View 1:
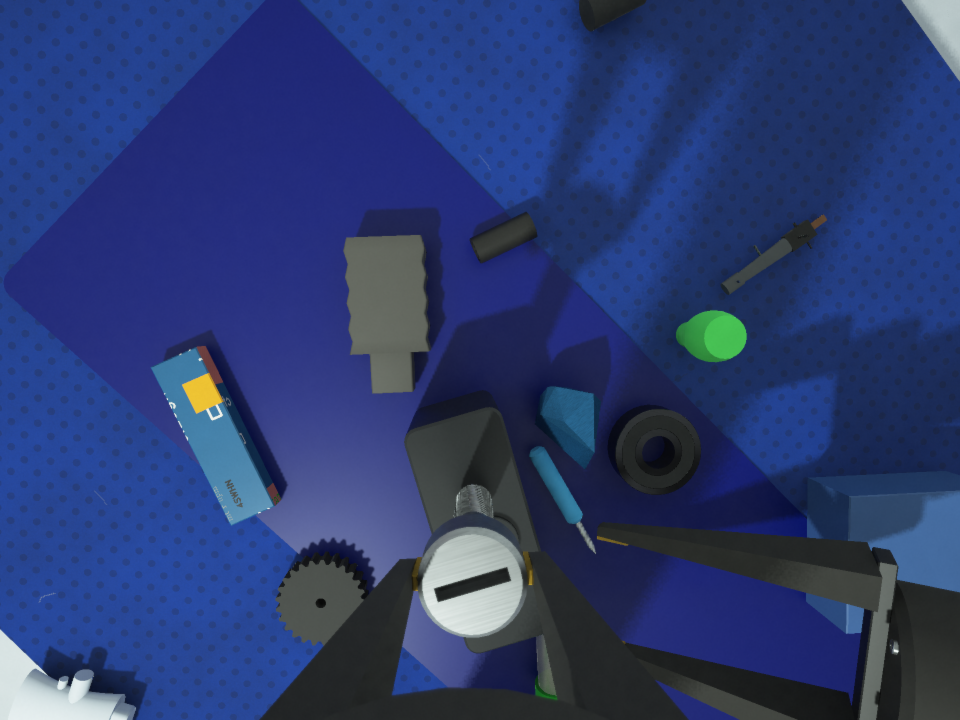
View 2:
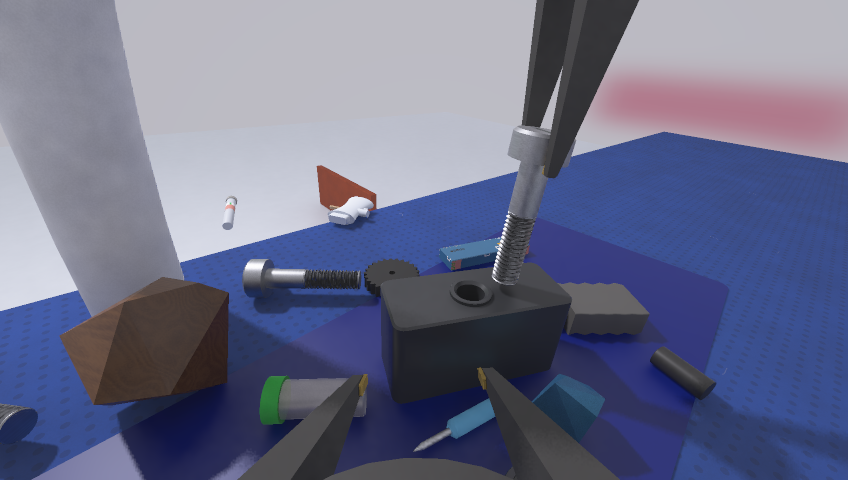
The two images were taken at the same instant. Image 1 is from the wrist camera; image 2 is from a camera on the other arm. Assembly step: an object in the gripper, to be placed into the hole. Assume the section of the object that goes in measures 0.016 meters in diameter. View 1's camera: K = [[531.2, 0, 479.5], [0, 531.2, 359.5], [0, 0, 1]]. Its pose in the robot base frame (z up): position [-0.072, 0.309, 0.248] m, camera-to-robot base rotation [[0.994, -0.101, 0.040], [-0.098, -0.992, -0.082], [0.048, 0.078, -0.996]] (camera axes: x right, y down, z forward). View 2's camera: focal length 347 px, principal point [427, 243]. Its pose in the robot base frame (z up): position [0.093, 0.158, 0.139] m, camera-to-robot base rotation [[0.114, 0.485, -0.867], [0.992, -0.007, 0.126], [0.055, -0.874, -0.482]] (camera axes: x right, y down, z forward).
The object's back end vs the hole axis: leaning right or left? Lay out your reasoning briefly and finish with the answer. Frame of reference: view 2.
Tip at [504, 278]
50 mm back along its center line: [526, 200]
If it were straight, that would be at [519, 200]
The difference has a component of 6.7 px right
At about 1.94 px/mm, that's 6.7 / 1.94 = 3.5 mm
Its back end leans asin(3.5 / 50) = 4° that way, so its tip points left
Final answer: Right
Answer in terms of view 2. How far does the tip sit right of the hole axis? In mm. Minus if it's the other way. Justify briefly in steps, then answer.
Tip at [504, 278], hole at [471, 290]
Gap along the axis ≈ 3.2 mm
Pushed straight in, it lands at [503, 283]
Its miss has a component of 30.6 px right
Scale that way ≈ 1.72 px/mm
Offset = 30.6 / 1.72 = 17.8 mm
Final answer: 17.8
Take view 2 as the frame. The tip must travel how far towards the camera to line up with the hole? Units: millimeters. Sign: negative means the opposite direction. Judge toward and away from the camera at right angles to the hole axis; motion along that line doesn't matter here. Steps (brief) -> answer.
View 2: tip at [504, 278], hole at [471, 290]
View 1: tip at [473, 501], hole at [492, 544]
Let g be the gap along the axis, d the offset away from view 2's camera, and s the offset to the right in view 2
s ≈ 17.8 mm
In view 2 it looks 9.7 mm out along the axis: 0.81 g + 0.58 d - 0.03 s = 9.7
In view 1 it looks -4.7 mm across the axis (right is positive): -0.91 d + 0.41 s = -4.7
Solving: g = 3.2 mm, d = 13.2 mm
Final answer: 13.2
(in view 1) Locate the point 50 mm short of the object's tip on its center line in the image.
[473, 540]
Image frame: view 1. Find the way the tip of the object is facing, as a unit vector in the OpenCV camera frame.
[-0.01, 0.00, 1.00]
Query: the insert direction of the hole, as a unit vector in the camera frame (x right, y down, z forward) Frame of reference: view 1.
[-0.05, -0.08, 1.00]
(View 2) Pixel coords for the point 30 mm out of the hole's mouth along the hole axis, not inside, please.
[477, 245]
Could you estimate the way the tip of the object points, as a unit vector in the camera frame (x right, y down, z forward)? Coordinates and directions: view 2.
[-0.14, 0.89, 0.44]
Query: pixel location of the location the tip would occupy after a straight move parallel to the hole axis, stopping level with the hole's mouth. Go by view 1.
[473, 499]
